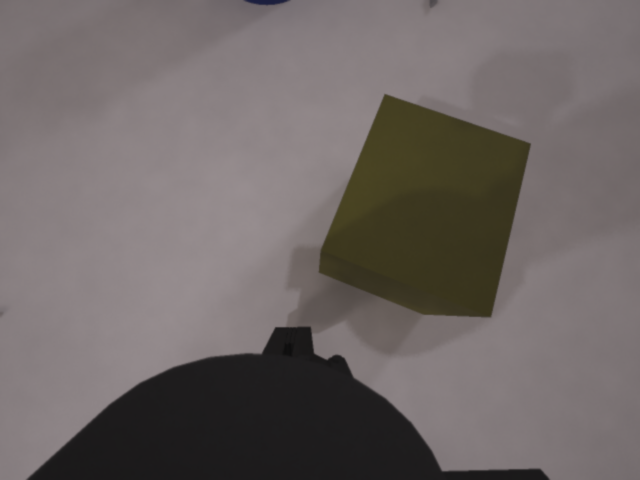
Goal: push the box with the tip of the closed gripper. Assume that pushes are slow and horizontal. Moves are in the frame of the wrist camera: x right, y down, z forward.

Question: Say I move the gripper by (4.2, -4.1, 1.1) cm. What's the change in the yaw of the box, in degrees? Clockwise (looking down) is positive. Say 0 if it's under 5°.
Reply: 0

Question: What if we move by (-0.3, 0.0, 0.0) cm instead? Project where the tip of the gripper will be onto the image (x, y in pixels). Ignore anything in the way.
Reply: (287, 335)

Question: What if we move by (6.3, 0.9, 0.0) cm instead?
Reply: (400, 351)

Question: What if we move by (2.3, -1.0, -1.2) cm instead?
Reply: (332, 324)
